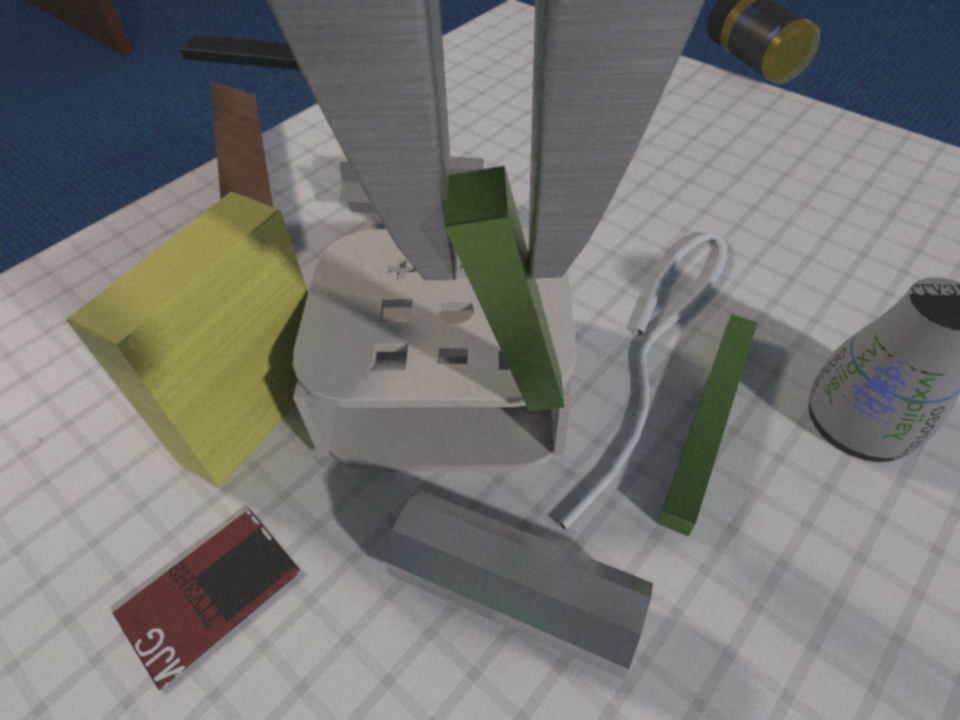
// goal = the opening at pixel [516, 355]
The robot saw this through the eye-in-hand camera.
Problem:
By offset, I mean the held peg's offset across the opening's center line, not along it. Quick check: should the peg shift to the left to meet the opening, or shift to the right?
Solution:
It should shift to the left.
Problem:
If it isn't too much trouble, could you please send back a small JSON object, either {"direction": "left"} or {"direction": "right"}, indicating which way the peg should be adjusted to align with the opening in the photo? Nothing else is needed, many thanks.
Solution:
{"direction": "left"}
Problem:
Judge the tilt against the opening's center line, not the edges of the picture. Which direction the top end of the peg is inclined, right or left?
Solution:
It is inclined to the left.
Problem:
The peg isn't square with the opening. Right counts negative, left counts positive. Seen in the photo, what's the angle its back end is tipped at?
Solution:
9°
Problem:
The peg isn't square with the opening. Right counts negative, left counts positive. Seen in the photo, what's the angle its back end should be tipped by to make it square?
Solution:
-9°
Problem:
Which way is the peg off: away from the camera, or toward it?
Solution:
toward
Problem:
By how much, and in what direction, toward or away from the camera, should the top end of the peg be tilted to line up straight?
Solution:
16° away from the camera
